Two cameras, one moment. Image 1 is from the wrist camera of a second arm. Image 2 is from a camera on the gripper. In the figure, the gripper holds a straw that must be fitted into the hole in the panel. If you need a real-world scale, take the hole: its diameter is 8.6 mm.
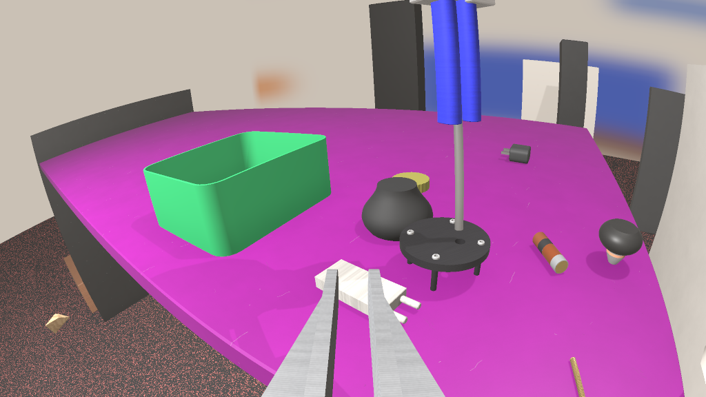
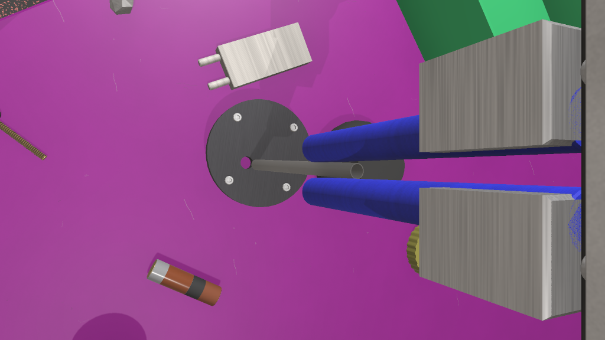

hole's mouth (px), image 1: (460, 241)

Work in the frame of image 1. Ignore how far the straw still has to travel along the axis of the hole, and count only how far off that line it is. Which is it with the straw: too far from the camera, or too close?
Too far from the camera, 4 mm.

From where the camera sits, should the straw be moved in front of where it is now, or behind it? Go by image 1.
in front
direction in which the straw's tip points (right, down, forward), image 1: [0.09, 0.96, 0.28]
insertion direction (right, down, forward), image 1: [0.07, 0.91, 0.40]
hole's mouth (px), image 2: (246, 162)
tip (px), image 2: (256, 164)
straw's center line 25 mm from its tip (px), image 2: (271, 165)

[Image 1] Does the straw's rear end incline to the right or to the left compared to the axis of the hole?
left

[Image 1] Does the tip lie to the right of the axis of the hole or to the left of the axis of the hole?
left

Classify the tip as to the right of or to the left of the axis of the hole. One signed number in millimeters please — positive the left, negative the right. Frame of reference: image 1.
2
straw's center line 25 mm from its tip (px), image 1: (459, 198)
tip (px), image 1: (458, 229)
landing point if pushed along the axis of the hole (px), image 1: (458, 238)
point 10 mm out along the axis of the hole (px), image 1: (461, 230)
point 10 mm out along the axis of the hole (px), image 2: (250, 162)
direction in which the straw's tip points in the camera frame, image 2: [-0.48, -0.04, 0.87]

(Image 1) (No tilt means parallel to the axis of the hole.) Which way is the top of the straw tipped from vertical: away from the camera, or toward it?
away
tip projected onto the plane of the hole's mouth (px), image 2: (252, 164)

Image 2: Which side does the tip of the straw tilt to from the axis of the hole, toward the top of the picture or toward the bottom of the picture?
up

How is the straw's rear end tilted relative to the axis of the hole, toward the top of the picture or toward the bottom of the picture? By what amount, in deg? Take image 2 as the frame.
2.1 degrees down
